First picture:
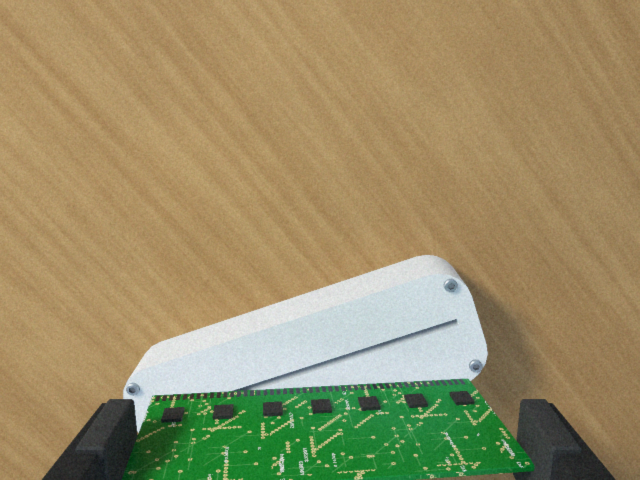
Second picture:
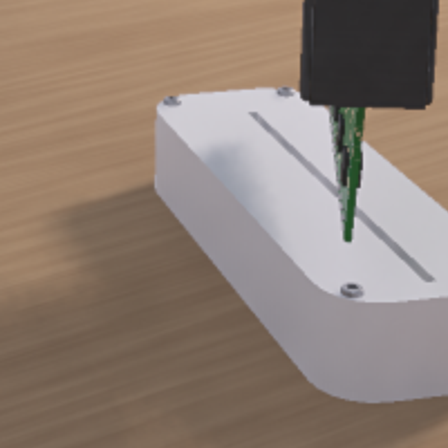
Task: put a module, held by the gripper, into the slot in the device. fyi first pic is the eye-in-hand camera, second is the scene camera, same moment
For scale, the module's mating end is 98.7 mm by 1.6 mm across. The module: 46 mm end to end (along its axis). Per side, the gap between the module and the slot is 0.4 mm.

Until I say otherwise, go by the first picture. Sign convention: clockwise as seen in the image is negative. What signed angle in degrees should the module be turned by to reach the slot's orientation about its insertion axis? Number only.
19.4
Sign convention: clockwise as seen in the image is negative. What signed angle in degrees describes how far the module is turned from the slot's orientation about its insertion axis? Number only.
-19.4
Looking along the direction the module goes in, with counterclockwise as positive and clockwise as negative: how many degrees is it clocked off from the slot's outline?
-19.4°
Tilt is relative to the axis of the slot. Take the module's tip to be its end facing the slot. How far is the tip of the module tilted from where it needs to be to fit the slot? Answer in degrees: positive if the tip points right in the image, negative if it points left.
-6.2°
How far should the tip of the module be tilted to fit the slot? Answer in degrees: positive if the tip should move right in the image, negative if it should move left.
+6.2°
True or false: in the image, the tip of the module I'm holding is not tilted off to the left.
False
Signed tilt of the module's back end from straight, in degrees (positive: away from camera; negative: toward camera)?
-2.0°
